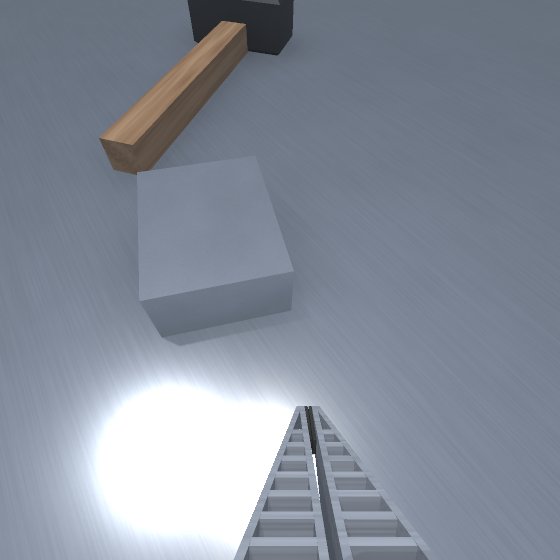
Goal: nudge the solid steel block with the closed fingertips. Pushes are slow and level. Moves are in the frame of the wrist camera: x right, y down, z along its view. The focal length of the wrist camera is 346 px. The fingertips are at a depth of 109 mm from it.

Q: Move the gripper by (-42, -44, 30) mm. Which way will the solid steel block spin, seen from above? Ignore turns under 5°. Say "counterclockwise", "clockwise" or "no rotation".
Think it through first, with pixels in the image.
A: The push goes from (307, 413) to (197, 275).
In the image, it goes mostly up.
The center of mass is at (212, 239). Projected to the push's height, it's at (208, 223).
The push's line passes left of the center of mass.
Pushing up, left of the center of mass, turns it clockwise.
Answer: clockwise
